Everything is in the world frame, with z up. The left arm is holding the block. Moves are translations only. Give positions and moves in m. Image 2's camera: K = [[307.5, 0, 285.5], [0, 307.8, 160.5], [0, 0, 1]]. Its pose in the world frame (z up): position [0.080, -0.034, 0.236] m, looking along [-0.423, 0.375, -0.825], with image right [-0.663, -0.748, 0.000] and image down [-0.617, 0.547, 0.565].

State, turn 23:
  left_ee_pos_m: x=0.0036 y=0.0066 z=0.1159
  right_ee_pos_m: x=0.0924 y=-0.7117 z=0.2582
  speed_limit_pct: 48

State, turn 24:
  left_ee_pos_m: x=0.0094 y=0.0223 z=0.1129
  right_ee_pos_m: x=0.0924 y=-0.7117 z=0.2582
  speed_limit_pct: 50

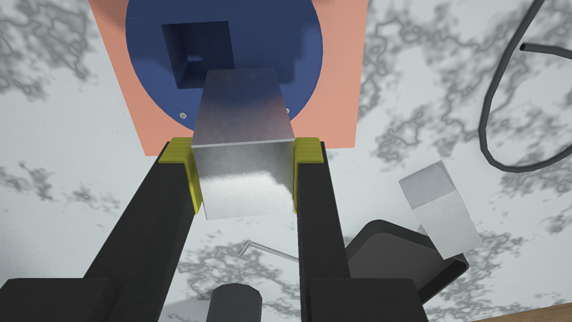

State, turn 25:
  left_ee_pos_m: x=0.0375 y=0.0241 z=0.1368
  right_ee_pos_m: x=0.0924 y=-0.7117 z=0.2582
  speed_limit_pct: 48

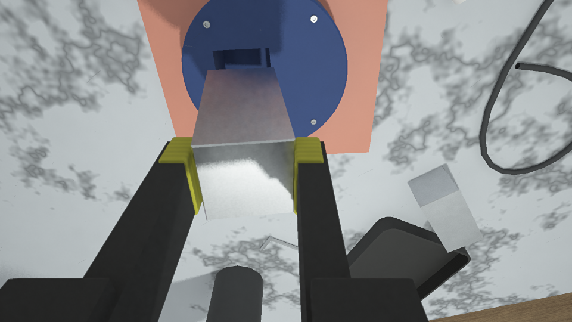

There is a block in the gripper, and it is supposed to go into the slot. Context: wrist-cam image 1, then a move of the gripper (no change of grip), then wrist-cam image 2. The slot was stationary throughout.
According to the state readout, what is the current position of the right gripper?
x=0.0924 y=-0.7117 z=0.2582

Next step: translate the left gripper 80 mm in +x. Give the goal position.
x=0.1175 y=0.0241 z=0.1368

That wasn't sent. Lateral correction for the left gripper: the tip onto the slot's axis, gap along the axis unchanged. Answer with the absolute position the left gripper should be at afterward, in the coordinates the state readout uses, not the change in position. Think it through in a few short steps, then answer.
Now at x=0.0375 y=0.0241 z=0.1368
Move by x=0.0025 y=0.0028 z=0.0000
x: 0.0375 + 0.0025 = 0.0400
y: 0.0241 + 0.0028 = 0.0269
z: 0.1368 + 0.0000 = 0.1368
=> x=0.0400 y=0.0269 z=0.1368
